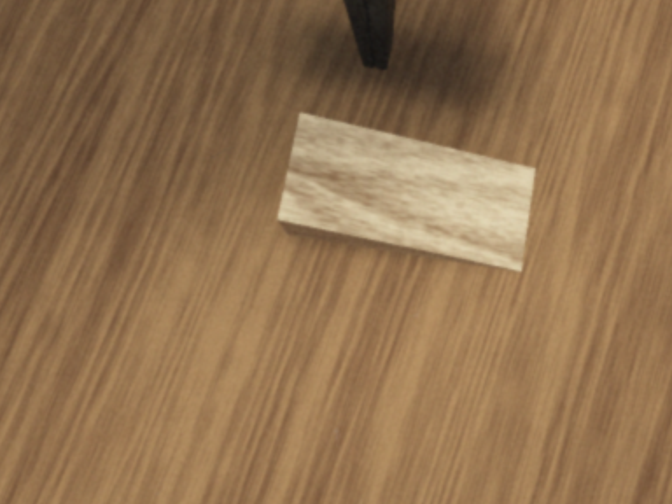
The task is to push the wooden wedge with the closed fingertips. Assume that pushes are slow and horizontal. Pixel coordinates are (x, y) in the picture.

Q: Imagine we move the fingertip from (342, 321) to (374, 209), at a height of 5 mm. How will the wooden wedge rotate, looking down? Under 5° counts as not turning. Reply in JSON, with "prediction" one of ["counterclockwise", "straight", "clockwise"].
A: {"prediction": "straight"}
